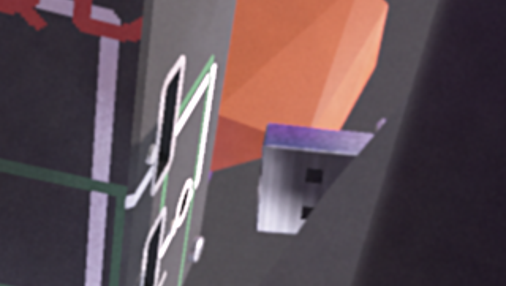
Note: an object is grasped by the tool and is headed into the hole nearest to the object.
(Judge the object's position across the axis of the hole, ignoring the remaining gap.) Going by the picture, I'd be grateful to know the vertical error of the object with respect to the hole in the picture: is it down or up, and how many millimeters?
Down, 3.1 mm
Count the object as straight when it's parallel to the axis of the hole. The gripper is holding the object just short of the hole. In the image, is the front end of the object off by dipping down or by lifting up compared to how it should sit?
down
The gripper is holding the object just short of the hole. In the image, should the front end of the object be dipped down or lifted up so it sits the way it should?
up
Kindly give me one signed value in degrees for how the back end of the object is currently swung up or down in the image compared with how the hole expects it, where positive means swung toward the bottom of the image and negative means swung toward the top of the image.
-7°
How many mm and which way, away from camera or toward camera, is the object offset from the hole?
1.9 mm away from the camera.
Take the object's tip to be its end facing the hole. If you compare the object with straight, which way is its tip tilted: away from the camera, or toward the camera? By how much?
Toward the camera, 2 degrees
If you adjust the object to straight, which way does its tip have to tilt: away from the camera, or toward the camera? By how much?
Away from the camera, 2 degrees
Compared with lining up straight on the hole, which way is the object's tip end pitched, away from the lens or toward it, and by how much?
Toward the lens, 2°
